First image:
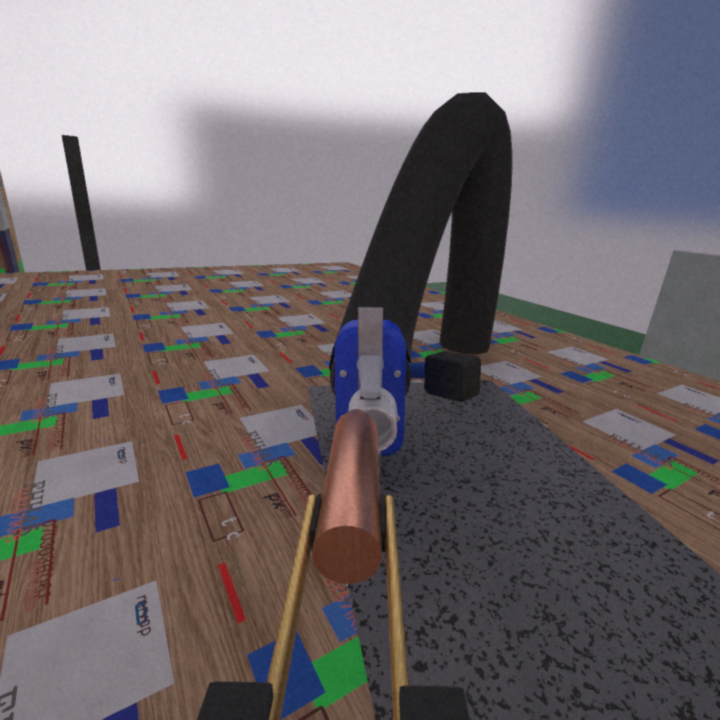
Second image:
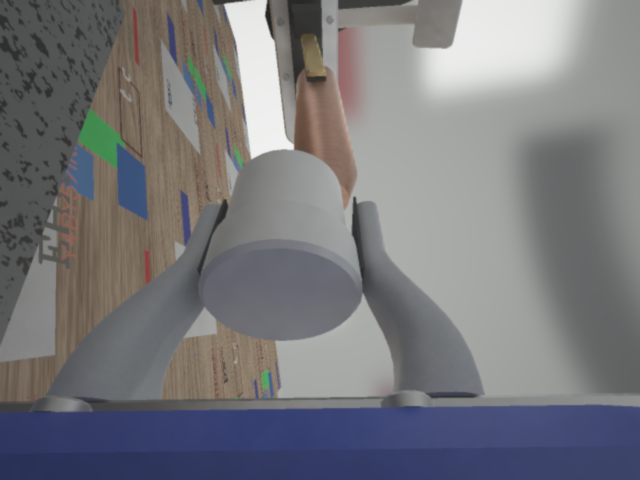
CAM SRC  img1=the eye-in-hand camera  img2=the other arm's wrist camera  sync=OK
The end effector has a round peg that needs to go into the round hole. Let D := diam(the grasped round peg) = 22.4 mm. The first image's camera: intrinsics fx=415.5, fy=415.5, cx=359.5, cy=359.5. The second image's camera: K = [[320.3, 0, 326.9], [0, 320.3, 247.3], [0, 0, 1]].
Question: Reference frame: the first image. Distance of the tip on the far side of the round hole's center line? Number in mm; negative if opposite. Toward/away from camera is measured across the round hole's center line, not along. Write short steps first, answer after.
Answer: The first image: tip at (356, 420), round hole at (372, 430)
The second image: tip at (326, 200), round hole at (288, 197)
Let g be the gap along the axis, d the offset away from the first image's camera, and s the offset to the right in the first image
s ≈ -9.3 mm
In the first image it looks -5.5 mm out along the axis: 0.43 g + 0.9 d + 0.04 s = -5.5
In the second image it looks -0.1 mm out along the axis: 0.58 g - 0.14 d + 0.8 s = -0.1
Solving: g = 10.1 mm, d = -10.5 mm
Answer: -10.5

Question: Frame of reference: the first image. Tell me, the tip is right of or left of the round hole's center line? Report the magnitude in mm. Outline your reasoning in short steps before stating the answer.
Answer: Tip at (356, 420), round hole at (372, 430)
Gap along the axis ≈ 10.0 mm
Pushed straight in, it lands at (357, 413)
Its miss has a component of 15.9 px left
Scale that way ≈ 1.71 px/mm
Offset = 15.9 / 1.71 = 9.3 mm
Answer: Left, 9.3 mm
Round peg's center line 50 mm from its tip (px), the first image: (353, 467)
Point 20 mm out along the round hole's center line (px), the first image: (373, 446)
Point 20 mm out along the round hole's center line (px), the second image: (290, 159)
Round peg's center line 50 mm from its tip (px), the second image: (320, 130)
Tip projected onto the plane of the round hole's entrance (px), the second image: (328, 221)
